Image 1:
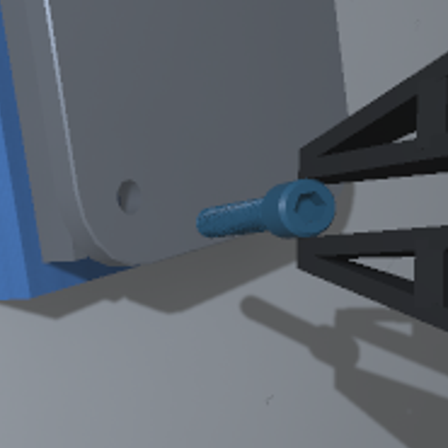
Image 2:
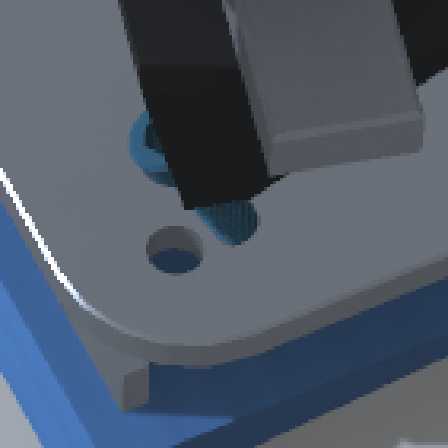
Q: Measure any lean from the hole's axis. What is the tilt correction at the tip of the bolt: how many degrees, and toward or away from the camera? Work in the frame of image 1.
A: 22.9° toward the camera

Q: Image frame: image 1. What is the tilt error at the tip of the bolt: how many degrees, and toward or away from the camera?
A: 22.9° away from the camera

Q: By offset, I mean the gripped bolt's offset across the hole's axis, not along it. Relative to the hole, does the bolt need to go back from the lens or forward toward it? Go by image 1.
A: Forward toward the lens, 4 mm.

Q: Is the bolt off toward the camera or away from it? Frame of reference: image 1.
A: away

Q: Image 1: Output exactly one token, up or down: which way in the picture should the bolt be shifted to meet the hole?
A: up

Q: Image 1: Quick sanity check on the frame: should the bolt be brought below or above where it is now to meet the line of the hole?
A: Above

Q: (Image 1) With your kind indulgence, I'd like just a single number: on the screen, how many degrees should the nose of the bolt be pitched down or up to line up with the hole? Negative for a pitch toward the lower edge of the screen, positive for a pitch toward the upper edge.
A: +2.9°

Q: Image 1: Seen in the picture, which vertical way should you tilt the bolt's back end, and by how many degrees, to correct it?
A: Down, 2.9°
